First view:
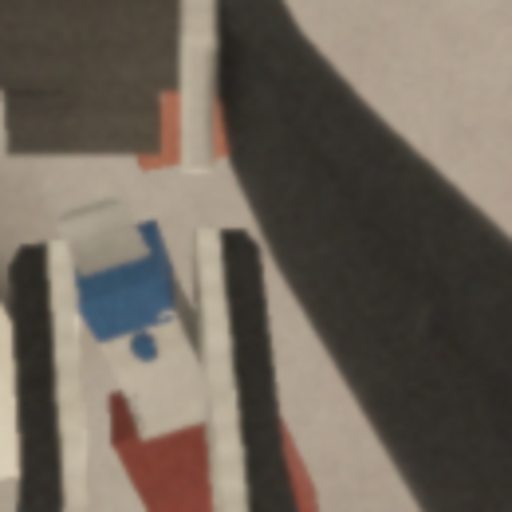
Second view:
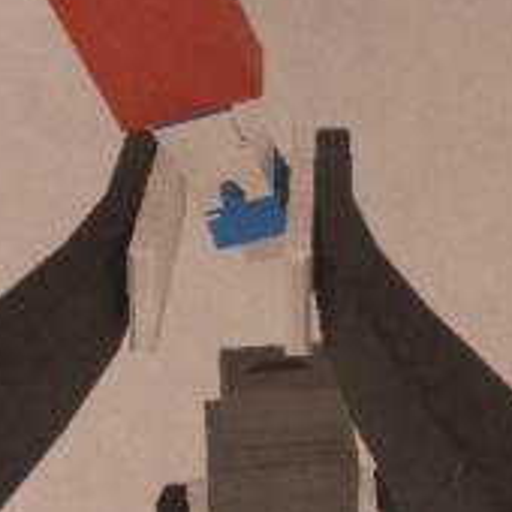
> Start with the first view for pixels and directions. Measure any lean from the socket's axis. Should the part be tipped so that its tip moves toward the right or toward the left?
Its tip should move toward the right.
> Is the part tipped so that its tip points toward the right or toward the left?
Its tip points toward the left.
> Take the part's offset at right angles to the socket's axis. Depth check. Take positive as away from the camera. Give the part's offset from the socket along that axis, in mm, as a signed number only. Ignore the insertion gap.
+2.4
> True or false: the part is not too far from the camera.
False
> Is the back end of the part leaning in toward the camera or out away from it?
toward
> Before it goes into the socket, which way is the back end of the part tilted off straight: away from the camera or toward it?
The back end is tilted 7° toward the camera.
